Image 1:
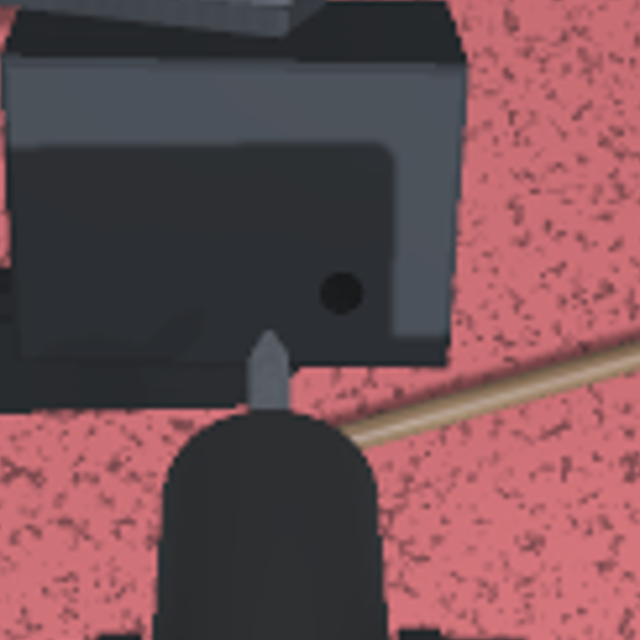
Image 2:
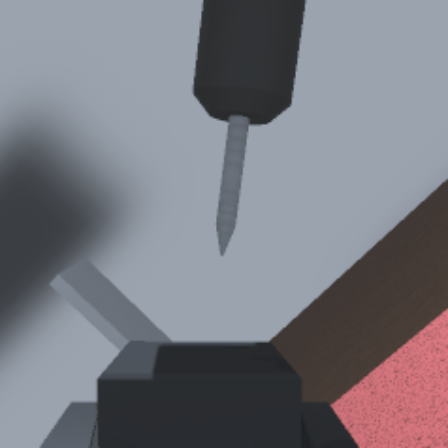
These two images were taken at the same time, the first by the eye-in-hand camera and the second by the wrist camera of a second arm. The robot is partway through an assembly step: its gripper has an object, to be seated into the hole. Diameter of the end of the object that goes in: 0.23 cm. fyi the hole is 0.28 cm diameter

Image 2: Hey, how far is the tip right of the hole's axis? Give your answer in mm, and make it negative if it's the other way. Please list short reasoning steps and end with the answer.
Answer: Tip at (221, 255), hole at (236, 347)
Gap along the axis ≈ 11.2 mm
Pushed straight in, it lands at (221, 352)
Its miss has a component of 14.7 px left
Scale that way ≈ 8.27 px/mm
Offset = 14.7 / 8.27 = 1.8 mm
Answer: -1.8
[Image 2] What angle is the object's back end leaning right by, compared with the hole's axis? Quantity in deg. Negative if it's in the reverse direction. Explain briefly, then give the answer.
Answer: Tip at (221, 255)
20 mm back along its center line: (245, 71)
If it were straight, that would be at (222, 70)
The difference has a component of 22.5 px right
At about 9.11 px/mm, that's 22.5 / 9.11 = 2.5 mm
Its back end leans asin(2.5 / 20) = 7° that way, so its tip points left
Answer: 7
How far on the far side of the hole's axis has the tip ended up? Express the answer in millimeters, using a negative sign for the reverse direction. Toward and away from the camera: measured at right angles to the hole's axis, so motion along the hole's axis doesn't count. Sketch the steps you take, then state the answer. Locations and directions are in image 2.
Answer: Image 2: tip at (221, 255), hole at (236, 347)
Image 1: tip at (269, 331), hole at (341, 293)
Let g be the gap along the axis, d the offset away from image 2's camera, and s the offset to the right in image 2
s ≈ -1.8 mm
In image 2 it looks 10.5 mm out along the axis: 0.99 g + 0.12 d = 10.5
In image 1 it looks -4.4 mm across the axis (right is positive): 0.98 d - 0.18 s = -4.4
Solving: g = 11.2 mm, d = -4.8 mm
Answer: -4.8
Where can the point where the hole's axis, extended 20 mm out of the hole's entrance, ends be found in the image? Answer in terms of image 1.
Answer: (356, 430)
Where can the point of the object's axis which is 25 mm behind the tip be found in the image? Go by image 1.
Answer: (270, 595)
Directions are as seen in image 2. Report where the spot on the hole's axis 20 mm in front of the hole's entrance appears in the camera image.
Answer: (237, 180)
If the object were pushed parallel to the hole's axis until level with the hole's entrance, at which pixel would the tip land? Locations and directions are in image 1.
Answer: (267, 262)
